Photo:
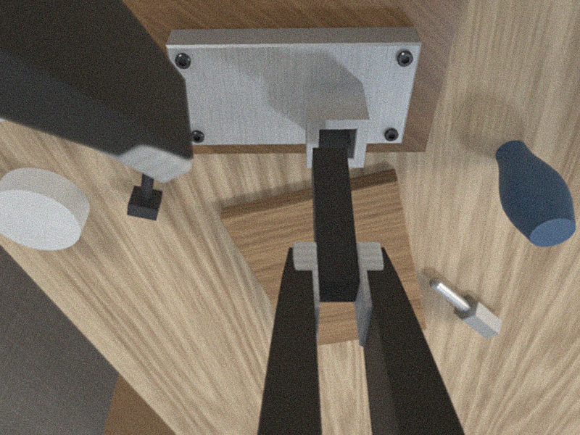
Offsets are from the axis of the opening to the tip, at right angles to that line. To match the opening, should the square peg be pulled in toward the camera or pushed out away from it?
Pushed out
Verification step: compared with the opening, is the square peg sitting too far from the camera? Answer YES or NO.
NO
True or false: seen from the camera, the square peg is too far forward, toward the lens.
True
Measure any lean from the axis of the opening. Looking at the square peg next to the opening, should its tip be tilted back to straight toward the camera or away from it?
Its tip should be tilted back away from the camera.
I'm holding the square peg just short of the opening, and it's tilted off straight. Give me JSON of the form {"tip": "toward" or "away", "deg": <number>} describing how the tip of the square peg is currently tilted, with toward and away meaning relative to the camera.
{"tip": "toward", "deg": 6}
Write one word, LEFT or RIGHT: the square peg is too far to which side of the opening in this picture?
LEFT
